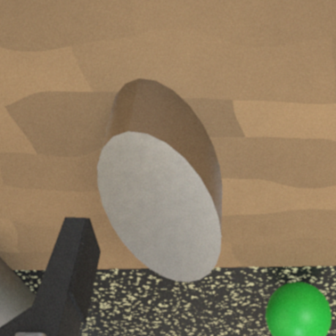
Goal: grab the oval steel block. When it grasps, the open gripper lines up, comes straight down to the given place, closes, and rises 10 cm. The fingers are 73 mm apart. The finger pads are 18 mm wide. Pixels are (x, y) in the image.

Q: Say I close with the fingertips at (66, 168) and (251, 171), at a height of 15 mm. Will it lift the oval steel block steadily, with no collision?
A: Yes.
